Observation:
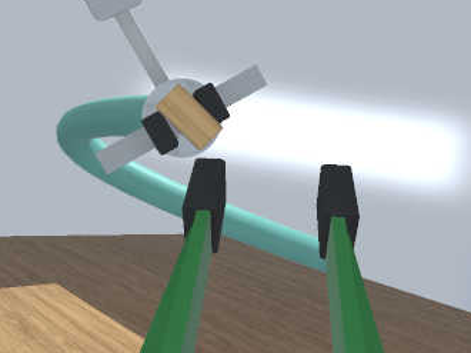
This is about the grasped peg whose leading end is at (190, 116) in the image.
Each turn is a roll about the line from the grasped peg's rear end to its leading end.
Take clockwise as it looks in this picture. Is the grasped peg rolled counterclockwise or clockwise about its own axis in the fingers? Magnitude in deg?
Counterclockwise, 16°
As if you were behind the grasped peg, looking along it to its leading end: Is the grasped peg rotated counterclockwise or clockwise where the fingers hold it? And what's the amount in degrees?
Clockwise, 16°
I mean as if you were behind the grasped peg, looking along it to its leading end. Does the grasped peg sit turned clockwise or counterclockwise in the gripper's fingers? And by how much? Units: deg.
Clockwise, 16°
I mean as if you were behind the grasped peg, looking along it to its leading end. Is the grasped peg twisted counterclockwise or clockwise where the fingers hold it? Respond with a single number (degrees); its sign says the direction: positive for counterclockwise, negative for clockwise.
-16
